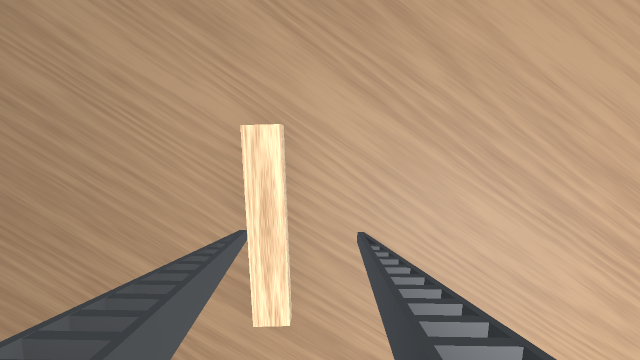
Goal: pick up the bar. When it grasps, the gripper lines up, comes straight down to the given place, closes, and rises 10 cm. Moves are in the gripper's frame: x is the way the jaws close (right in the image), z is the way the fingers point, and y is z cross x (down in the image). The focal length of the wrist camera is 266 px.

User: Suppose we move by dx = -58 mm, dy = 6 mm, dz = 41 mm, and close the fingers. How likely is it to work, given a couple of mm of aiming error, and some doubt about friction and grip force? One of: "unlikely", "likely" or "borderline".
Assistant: unlikely

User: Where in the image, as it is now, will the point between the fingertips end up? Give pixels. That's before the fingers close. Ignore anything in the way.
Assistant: (231, 224)

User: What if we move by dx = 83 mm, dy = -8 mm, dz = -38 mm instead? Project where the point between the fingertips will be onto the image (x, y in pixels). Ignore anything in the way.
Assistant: (470, 249)

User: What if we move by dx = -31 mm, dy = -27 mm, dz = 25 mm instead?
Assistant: (259, 186)

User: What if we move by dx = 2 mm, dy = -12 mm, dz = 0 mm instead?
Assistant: (305, 217)

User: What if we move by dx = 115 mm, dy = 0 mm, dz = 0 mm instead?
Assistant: (485, 239)

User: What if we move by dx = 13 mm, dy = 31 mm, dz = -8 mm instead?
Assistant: (321, 289)

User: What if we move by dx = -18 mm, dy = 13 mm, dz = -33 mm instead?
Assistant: (262, 281)

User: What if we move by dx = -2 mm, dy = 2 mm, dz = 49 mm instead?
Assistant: (303, 218)

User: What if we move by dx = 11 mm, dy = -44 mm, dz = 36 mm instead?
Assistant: (320, 162)
